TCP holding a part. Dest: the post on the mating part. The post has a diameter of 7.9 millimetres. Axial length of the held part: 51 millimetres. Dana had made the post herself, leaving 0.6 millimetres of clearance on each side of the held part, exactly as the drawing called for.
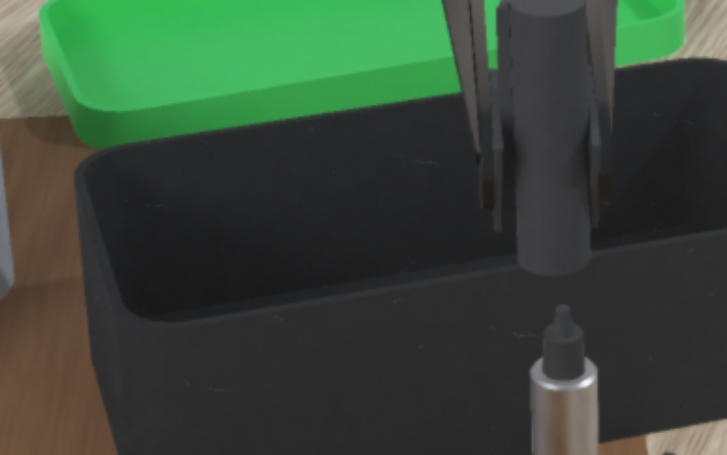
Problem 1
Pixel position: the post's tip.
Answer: (562, 307)
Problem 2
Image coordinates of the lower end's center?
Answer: (554, 258)
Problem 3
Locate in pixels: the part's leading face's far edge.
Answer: (553, 240)
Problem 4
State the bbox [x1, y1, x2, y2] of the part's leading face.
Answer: [517, 240, 590, 277]
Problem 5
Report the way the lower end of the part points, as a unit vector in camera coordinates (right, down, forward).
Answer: [0.02, 0.92, 0.39]
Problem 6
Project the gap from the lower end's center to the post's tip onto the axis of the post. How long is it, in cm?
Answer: 1.0 cm
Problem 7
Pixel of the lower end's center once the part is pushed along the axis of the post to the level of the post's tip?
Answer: (554, 304)
